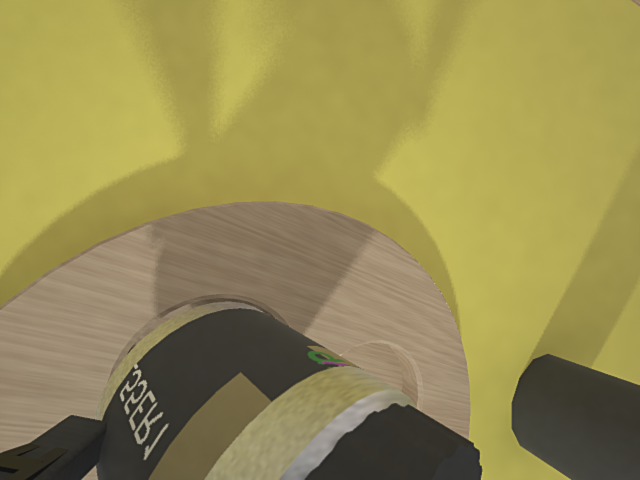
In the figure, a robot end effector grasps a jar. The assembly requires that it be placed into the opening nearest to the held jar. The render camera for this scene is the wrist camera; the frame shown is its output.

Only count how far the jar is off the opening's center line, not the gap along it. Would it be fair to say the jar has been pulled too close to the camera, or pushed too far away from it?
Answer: pulled
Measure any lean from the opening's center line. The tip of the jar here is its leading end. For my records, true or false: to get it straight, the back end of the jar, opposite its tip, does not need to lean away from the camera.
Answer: True
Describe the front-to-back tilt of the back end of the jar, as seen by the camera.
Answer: Leaning away from the camera
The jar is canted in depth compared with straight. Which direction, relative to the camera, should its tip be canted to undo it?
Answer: Away from the camera
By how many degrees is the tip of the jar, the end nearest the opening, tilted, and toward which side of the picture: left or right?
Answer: 18° to the left
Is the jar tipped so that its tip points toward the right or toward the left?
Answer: Its tip points toward the left.
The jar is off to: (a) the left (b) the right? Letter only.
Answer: a
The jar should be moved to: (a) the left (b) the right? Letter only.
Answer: b
